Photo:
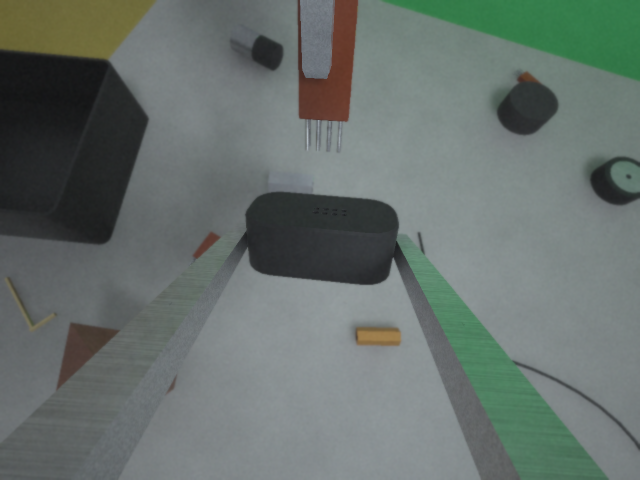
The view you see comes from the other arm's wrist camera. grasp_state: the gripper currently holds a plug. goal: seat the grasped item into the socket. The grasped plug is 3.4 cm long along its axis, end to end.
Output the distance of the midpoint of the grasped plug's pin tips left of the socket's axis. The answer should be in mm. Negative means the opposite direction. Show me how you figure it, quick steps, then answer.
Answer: Tip at (323, 148), socket at (329, 211)
Gap along the axis ≈ 17.2 mm
Pushed straight in, it lands at (320, 211)
Its miss has a component of 9.5 px left
Scale that way ≈ 3.63 px/mm
Offset = 9.5 / 3.63 = 2.6 mm
Answer: 2.6
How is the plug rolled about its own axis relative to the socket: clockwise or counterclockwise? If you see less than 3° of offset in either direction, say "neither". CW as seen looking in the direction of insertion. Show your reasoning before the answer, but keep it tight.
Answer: Across its tip, its midline runs from (306, 147) to (340, 150)
Matched to the socket, that would run from (306, 147) to (340, 150)
So it's rolled about 0°
Answer: neither
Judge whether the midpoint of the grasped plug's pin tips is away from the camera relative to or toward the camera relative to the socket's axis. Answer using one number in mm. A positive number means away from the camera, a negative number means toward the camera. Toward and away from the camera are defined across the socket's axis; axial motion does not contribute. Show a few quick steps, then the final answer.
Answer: Tip at (323, 148), socket at (329, 211)
Gap along the axis ≈ 17.2 mm
Pushed straight in, it lands at (320, 211)
Its miss has a component of 0.7 px toward the camera
Scale that way ≈ 1.64 px/mm
Offset = 0.7 / 1.64 = 0.4 mm
Answer: -0.4
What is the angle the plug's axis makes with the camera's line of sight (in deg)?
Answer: 68°
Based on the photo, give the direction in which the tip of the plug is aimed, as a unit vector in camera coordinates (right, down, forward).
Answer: [-0.02, 0.79, 0.61]
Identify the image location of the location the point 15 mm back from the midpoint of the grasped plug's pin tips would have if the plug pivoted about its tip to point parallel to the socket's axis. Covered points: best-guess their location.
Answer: (326, 81)
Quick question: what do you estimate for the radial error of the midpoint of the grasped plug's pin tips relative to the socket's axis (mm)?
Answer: 2.6 mm
